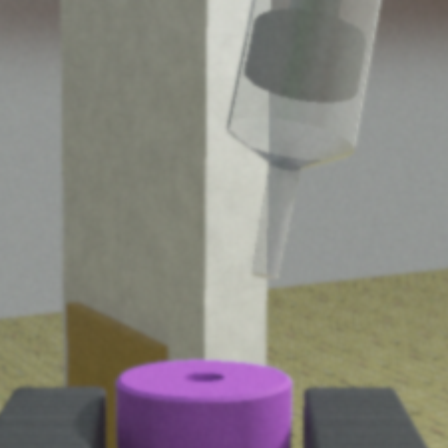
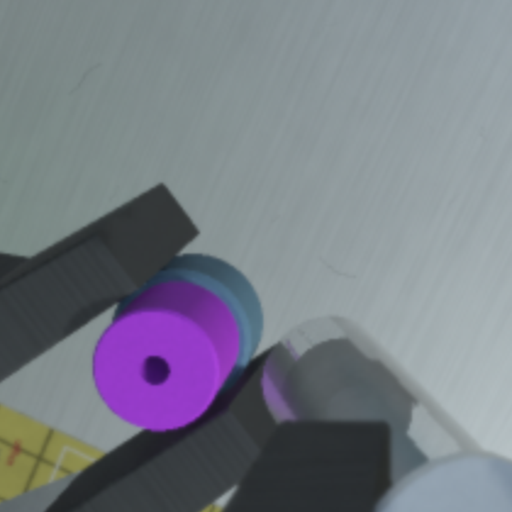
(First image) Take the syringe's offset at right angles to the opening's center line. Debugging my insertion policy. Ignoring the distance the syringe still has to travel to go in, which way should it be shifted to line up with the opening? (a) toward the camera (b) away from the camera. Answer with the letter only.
a
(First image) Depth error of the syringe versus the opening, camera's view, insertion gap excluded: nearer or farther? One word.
farther
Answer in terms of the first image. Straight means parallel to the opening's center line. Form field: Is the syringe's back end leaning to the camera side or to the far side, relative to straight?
The back end leans 18° to the far side.
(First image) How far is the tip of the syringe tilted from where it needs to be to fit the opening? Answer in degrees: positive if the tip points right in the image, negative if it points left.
-11°
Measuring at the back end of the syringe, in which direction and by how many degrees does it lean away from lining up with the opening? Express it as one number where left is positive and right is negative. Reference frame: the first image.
-11°
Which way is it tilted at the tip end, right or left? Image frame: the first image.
left
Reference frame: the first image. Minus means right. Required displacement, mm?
6.0 mm
